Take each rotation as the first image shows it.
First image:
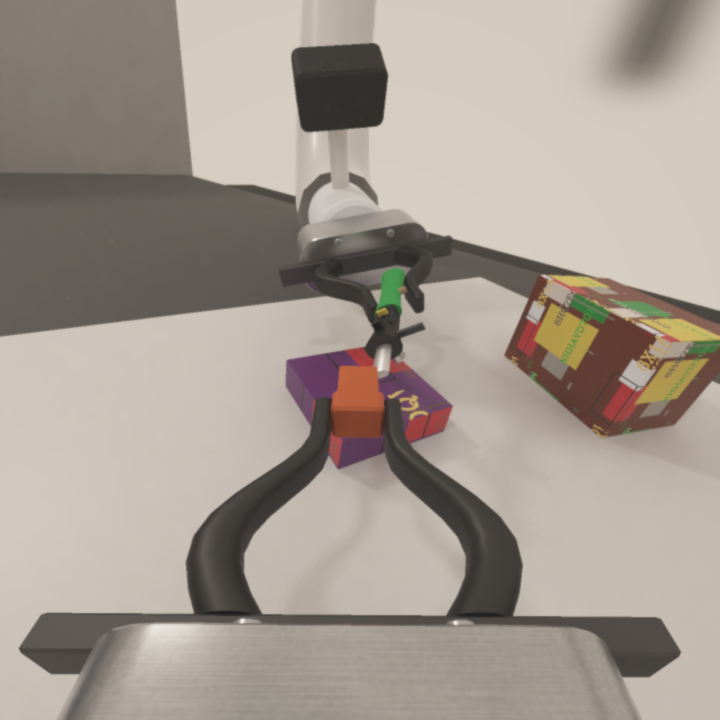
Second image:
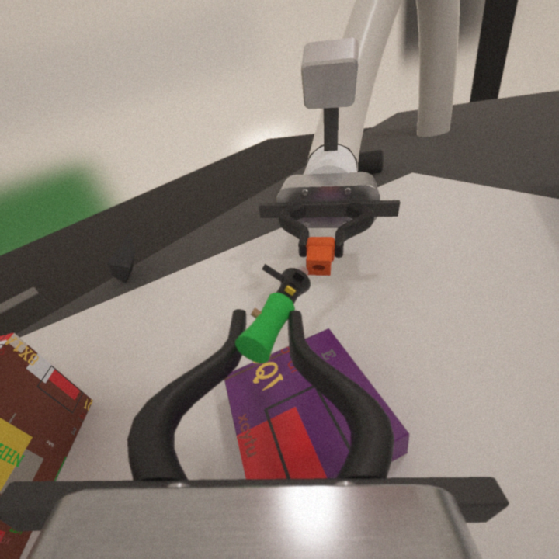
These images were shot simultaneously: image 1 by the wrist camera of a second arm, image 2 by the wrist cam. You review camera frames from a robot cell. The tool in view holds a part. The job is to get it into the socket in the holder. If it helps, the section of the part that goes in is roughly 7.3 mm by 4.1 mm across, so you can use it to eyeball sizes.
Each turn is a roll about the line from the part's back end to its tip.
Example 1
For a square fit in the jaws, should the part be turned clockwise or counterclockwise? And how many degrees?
Clockwise, 25 deg
